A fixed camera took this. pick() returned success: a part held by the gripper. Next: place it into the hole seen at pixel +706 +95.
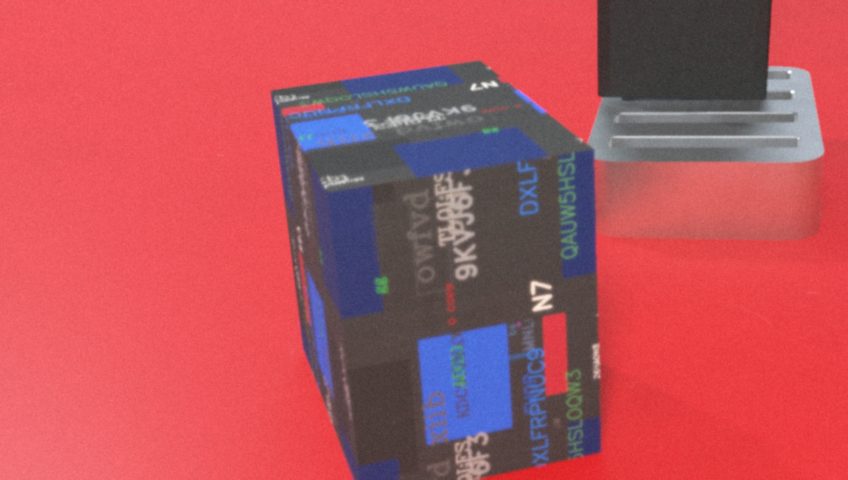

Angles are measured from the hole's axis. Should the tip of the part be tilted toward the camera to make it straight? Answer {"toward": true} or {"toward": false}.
{"toward": true}
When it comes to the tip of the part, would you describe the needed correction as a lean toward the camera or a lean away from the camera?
Toward
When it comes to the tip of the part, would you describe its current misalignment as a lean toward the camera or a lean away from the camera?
Away
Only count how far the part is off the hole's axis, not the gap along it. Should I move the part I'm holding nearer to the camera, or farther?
I should move it farther.
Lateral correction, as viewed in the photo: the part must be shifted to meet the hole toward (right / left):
Right
